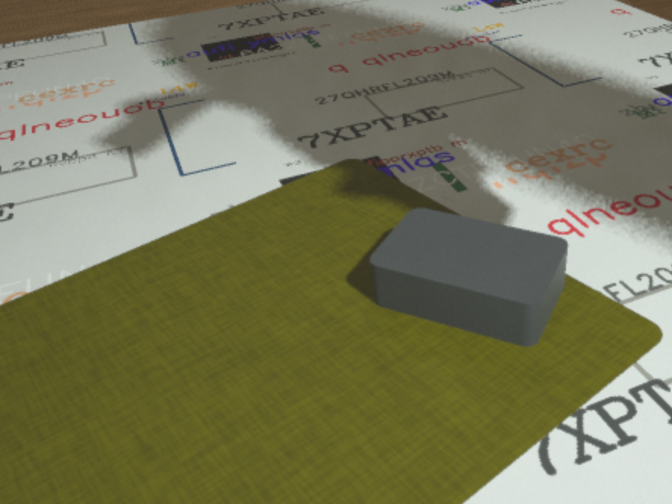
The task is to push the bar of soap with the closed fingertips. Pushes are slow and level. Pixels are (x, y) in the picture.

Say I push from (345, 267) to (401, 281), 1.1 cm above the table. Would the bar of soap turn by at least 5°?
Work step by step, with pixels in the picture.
In the picture, it goes mostly right.
The center of mass is at (469, 271).
The push's line passes below the center of mass.
Pushing right, below the center of mass, turns it counterclockwise.
Answer: Yes.
